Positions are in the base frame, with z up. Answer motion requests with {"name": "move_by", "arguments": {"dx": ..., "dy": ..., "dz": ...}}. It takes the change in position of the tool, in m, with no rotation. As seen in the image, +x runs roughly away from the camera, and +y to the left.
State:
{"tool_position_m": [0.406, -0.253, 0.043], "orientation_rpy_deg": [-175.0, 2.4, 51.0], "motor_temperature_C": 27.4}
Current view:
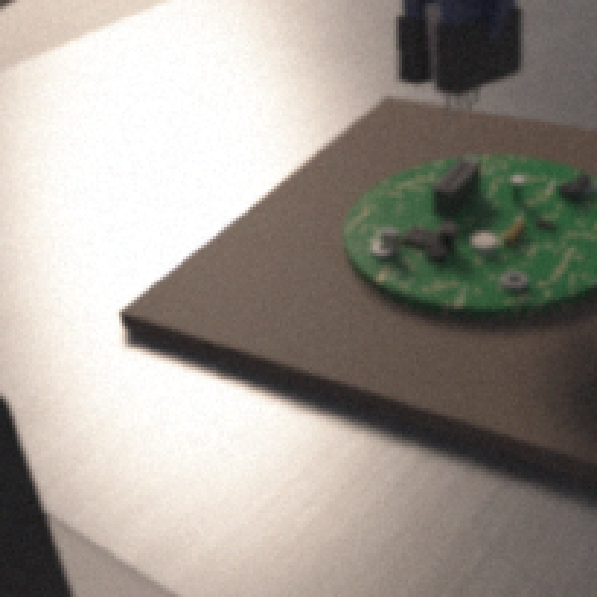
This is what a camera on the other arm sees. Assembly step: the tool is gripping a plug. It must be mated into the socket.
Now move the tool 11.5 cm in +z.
{"name": "move_by", "arguments": {"dx": 0.000, "dy": 0.000, "dz": 0.115}}
